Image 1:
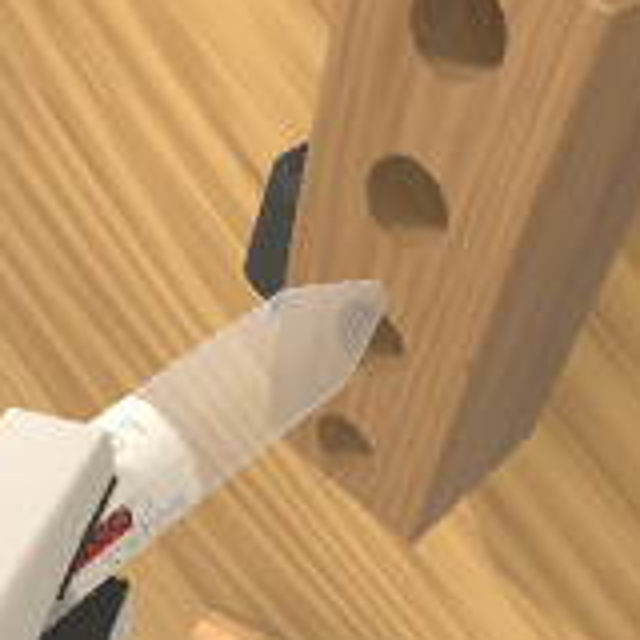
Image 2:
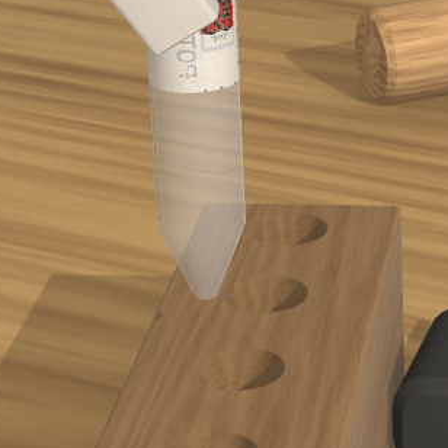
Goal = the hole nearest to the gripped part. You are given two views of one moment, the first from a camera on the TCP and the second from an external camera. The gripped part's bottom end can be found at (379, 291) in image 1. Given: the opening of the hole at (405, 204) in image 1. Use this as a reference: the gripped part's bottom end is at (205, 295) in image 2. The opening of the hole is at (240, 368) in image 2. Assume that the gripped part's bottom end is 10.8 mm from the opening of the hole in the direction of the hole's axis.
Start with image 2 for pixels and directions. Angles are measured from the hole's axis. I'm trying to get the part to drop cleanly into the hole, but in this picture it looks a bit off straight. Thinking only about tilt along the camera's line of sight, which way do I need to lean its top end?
Toward the camera

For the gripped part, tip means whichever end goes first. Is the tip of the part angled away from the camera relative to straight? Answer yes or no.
no

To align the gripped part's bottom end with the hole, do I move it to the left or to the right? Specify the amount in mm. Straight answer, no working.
5.1 mm right

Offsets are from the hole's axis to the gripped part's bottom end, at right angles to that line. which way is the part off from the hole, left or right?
left

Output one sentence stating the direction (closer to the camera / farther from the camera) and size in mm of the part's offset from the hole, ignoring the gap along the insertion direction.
The part is 7.0 mm farther from the camera.

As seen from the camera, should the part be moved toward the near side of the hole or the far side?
near

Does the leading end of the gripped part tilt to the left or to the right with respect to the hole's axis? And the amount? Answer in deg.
1 degree left
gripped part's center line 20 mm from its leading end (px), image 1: (273, 366)
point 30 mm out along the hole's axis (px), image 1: (248, 296)
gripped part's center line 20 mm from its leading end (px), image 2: (200, 185)
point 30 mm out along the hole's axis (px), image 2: (230, 207)
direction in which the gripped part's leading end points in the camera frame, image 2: [0.01, 0.93, 0.36]
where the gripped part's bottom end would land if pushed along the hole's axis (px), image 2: (209, 351)
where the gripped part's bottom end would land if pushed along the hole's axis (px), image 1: (429, 259)

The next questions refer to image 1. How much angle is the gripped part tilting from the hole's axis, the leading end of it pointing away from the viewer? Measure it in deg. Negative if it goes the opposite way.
-2
